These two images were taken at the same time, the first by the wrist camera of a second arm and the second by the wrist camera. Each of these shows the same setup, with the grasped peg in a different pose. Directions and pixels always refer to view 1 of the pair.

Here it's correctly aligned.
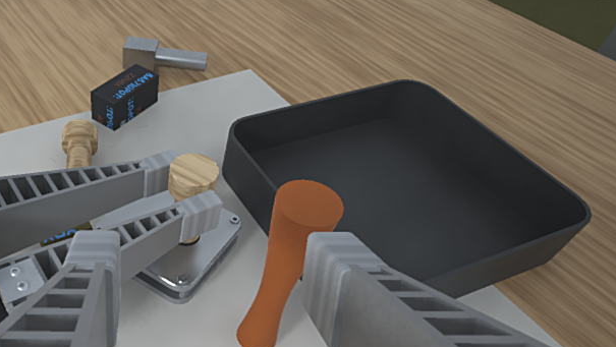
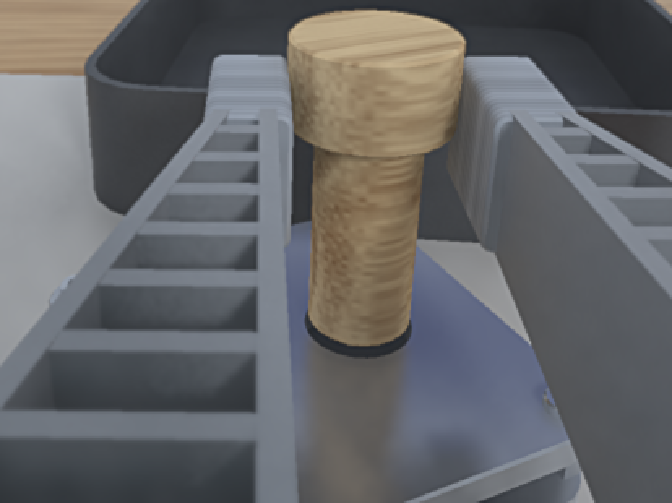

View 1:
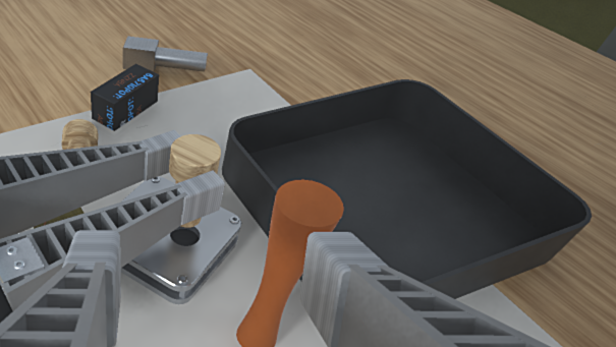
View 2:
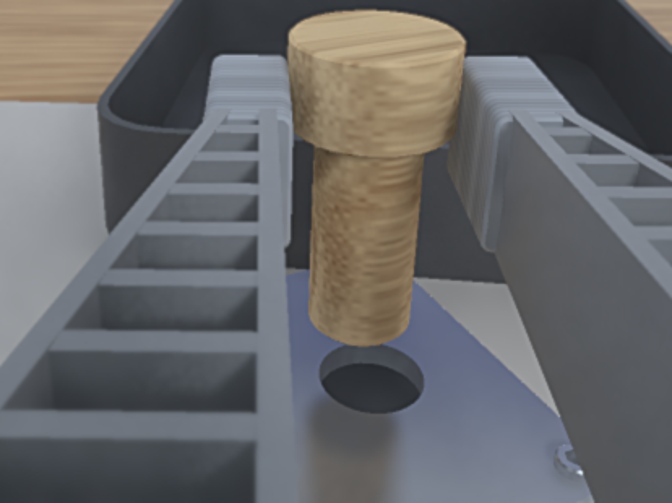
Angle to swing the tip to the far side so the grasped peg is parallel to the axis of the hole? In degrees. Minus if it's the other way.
0
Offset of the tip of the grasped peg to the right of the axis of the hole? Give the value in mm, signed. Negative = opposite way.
-0.6
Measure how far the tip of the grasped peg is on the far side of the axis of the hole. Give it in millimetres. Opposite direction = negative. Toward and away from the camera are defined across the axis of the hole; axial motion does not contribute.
+2.8
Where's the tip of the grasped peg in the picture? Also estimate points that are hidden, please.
[186, 217]
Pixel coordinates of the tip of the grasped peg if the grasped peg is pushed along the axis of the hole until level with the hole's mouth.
[184, 230]

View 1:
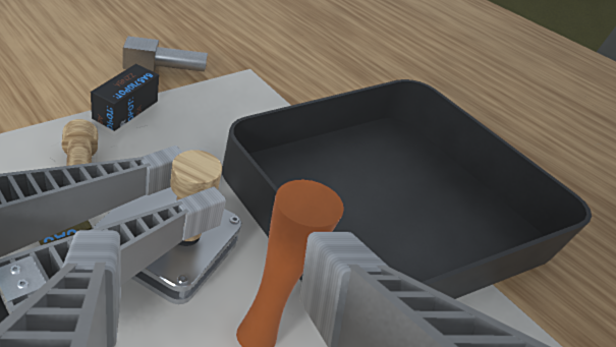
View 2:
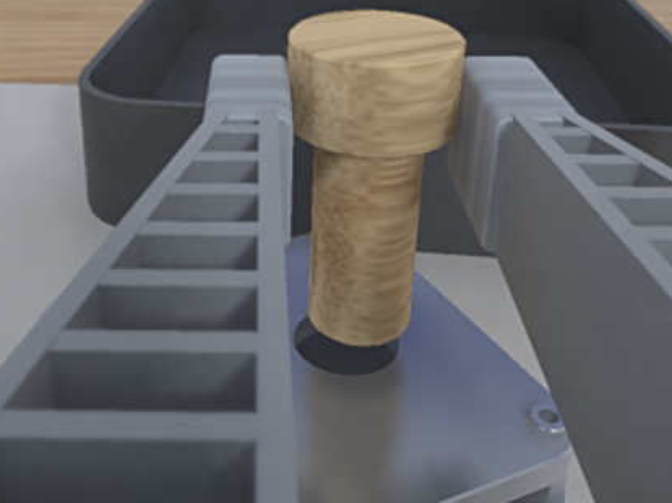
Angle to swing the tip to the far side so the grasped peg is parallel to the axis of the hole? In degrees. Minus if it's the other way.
0
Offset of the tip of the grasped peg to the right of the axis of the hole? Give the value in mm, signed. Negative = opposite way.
+1.1
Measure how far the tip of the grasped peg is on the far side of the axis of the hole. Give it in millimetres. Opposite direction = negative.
-1.4
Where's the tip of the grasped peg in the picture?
[187, 231]
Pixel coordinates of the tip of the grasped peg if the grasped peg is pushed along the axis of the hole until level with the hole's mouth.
[186, 236]

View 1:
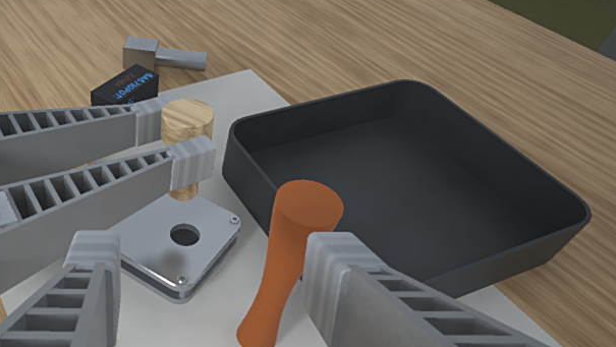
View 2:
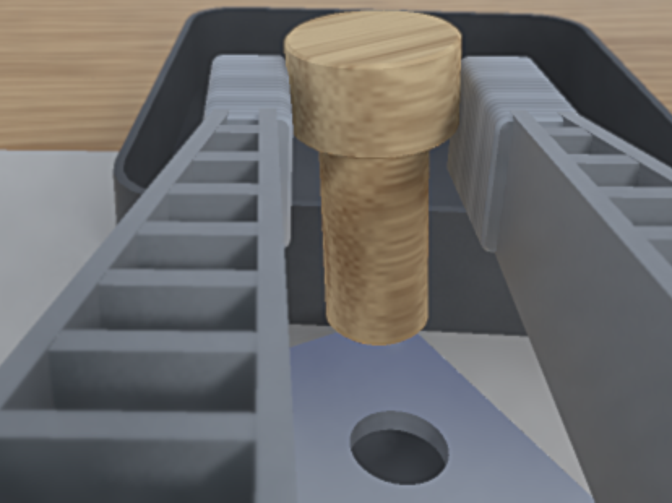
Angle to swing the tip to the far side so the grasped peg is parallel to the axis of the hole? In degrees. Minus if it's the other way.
+3
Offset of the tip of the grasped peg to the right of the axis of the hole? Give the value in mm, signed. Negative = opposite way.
-4.4
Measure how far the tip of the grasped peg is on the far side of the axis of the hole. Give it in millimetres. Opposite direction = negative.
+4.0
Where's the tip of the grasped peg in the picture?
[182, 192]
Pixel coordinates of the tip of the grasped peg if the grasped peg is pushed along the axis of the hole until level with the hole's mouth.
[178, 228]

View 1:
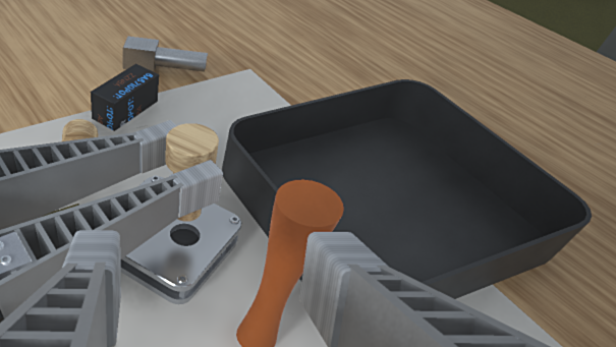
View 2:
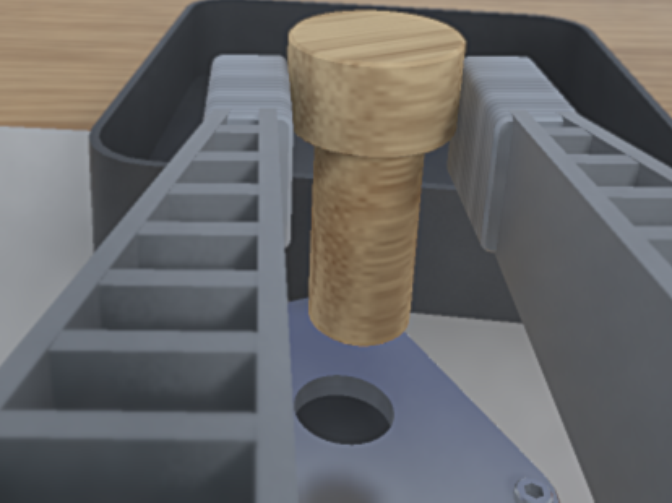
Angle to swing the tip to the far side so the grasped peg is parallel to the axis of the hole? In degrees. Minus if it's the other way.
0
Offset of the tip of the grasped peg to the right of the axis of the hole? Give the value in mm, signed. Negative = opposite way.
-1.3
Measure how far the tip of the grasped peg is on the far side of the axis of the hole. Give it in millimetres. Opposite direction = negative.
-2.0
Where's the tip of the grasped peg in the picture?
[185, 211]
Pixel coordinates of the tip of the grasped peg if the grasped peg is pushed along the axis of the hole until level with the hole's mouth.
[182, 236]
